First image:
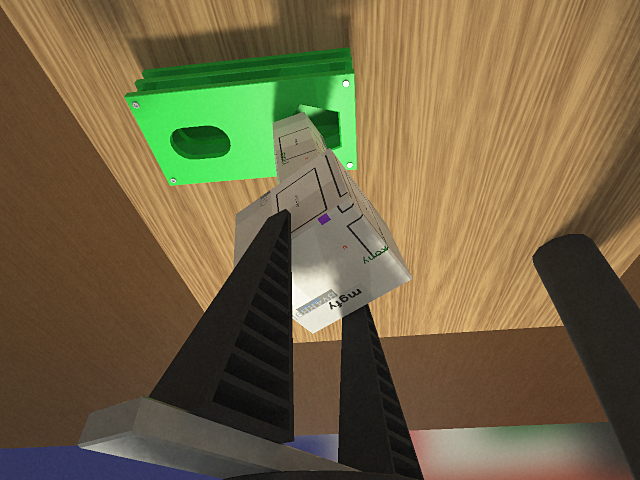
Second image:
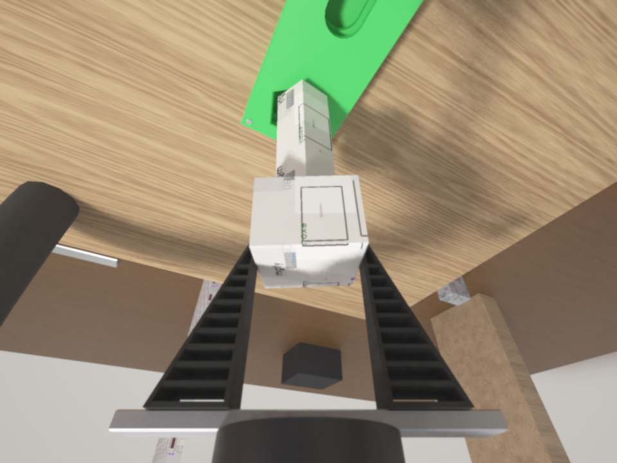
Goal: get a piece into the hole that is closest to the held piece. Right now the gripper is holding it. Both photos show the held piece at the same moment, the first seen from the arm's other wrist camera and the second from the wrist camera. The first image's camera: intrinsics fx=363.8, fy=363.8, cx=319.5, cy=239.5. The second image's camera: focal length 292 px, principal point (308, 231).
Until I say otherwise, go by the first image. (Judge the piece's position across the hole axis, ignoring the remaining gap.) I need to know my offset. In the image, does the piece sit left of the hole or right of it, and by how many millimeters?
Left of it, 12.2 mm
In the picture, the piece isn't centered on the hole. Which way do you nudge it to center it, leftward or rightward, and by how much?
Rightward, 12.2 mm
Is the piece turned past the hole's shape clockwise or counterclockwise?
counterclockwise
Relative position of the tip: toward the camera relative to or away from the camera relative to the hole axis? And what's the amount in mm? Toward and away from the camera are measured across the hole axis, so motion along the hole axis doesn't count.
Away, 1.0 mm
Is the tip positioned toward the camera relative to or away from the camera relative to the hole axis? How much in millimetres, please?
Away, 1.0 mm
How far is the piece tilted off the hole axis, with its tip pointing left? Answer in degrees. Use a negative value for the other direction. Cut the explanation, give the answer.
7
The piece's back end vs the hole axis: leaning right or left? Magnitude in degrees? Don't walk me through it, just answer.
Right, 7°
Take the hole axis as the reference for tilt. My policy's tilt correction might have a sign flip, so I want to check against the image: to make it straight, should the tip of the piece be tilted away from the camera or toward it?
The tip should be tilted toward the camera.
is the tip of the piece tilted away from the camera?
yes
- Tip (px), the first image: (295, 138)
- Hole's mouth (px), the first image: (313, 132)
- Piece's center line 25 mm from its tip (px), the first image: (299, 154)
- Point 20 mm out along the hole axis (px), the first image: (313, 149)
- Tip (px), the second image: (302, 103)
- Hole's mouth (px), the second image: (294, 113)
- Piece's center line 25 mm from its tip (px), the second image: (303, 126)
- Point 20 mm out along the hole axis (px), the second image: (293, 125)
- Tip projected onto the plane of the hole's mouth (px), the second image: (302, 99)
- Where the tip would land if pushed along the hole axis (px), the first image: (295, 133)
